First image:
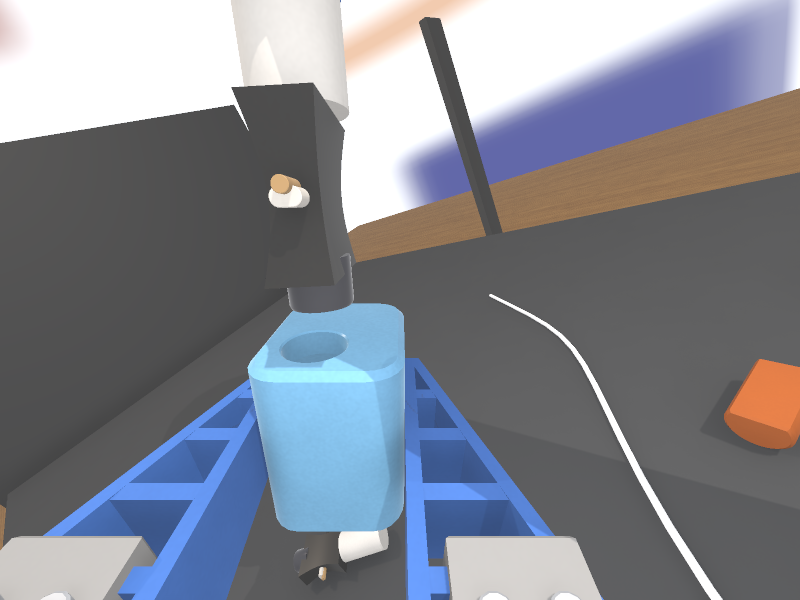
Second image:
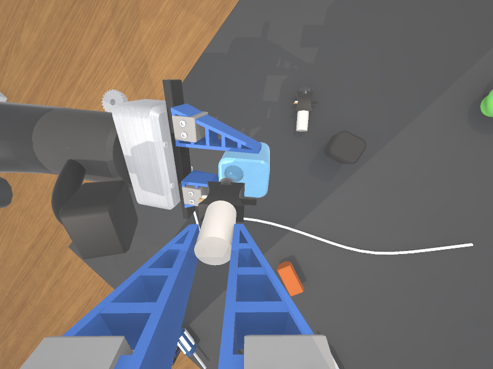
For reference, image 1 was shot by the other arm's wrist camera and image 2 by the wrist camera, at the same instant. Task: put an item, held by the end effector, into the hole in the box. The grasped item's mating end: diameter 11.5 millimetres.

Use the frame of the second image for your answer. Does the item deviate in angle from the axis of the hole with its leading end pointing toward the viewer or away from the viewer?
away
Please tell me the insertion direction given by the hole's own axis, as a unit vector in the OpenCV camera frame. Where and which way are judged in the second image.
[0.10, -0.49, 0.86]
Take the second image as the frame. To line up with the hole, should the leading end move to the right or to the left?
right
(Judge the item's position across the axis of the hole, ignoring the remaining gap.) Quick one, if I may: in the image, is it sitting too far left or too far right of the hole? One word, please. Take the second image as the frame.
left
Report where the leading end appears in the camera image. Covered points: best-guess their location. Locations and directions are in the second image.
(226, 185)
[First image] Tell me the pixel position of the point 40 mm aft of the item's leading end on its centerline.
(293, 50)
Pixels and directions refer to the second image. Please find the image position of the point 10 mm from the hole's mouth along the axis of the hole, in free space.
(231, 181)
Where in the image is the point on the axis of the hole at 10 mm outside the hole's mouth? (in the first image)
(310, 298)
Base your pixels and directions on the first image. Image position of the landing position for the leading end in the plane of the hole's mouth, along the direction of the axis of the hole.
(327, 351)
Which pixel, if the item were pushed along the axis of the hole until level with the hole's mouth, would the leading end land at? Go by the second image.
(229, 178)
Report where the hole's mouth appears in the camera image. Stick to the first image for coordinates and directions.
(315, 344)
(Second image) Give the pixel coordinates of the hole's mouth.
(233, 174)
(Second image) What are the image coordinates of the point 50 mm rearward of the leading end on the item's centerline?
(216, 238)
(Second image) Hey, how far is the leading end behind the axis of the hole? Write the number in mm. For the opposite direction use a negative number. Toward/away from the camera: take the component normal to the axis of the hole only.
3.8
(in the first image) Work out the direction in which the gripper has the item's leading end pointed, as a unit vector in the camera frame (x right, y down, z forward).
[0.05, 0.96, 0.26]
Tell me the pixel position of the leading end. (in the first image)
(322, 304)
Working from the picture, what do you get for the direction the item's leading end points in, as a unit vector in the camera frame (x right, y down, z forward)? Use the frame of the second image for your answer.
[0.00, -0.46, 0.89]
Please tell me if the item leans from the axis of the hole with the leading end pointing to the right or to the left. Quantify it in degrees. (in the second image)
left, 4°
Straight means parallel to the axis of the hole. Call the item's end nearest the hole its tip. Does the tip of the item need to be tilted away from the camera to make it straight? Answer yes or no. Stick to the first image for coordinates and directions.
yes
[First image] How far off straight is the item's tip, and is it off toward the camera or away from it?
6°, toward the camera
